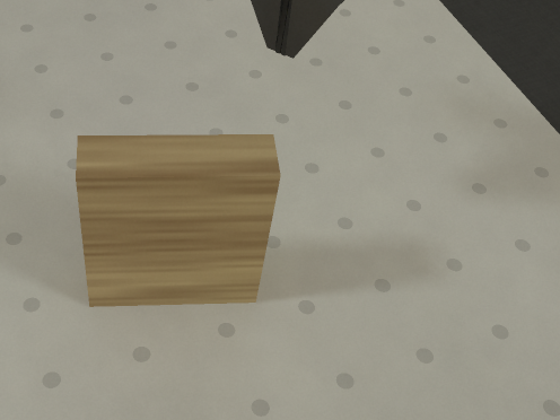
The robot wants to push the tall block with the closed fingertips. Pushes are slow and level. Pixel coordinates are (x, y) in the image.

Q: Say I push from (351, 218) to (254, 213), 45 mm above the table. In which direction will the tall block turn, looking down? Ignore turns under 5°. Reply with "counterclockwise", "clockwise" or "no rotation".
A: no rotation
